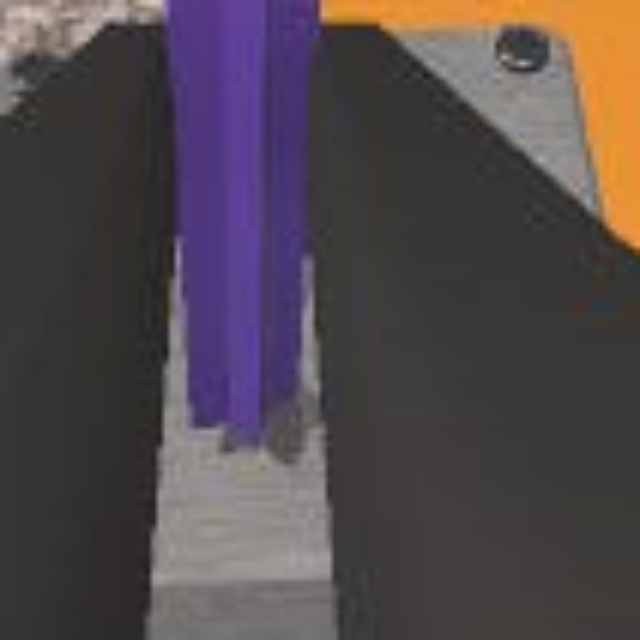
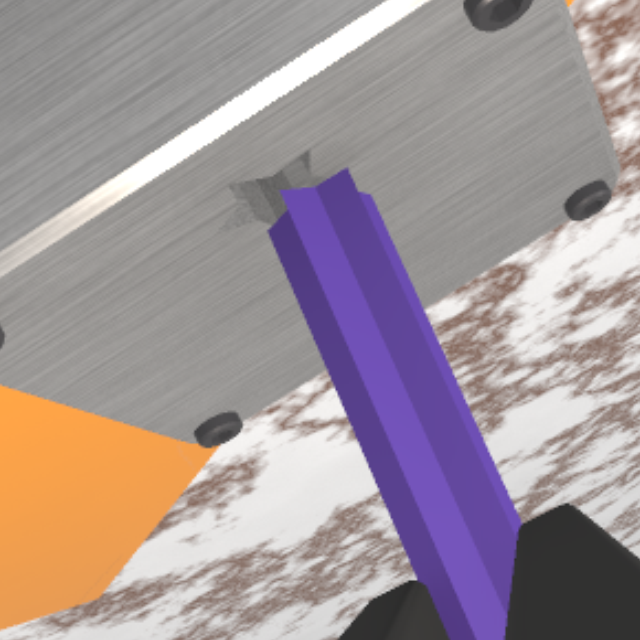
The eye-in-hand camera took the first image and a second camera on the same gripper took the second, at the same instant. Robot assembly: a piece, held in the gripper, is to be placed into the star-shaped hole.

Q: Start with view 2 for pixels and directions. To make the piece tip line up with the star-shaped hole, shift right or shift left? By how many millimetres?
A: Left, 2.9 mm
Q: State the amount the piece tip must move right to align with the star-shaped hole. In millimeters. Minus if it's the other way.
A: -2.9
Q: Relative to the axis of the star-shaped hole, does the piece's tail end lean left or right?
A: Left
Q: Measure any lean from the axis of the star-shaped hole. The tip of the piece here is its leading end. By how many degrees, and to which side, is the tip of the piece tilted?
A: 5° to the right
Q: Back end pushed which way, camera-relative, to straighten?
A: Away from the camera.
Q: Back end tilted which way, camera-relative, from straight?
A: Toward the camera.
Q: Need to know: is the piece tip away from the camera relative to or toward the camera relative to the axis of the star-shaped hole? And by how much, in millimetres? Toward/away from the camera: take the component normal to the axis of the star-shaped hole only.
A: Toward, 0.4 mm
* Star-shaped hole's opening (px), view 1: (274, 411)
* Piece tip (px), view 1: (238, 396)
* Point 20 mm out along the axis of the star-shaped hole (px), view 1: (259, 284)
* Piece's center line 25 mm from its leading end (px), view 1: (238, 248)
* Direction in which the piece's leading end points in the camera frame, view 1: [-0.02, 0.67, 0.74]
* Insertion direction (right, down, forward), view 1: [0.05, 0.72, 0.69]
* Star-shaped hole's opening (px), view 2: (275, 196)
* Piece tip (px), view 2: (318, 203)
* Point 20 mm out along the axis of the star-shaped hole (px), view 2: (379, 383)
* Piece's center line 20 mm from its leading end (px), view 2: (404, 396)
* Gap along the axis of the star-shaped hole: 2.7 mm
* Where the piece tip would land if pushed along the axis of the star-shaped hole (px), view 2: (304, 178)
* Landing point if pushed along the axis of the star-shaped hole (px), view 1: (241, 411)
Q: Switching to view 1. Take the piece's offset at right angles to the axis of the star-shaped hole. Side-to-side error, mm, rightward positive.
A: -2.9 mm
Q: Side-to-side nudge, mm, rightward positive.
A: 2.9 mm
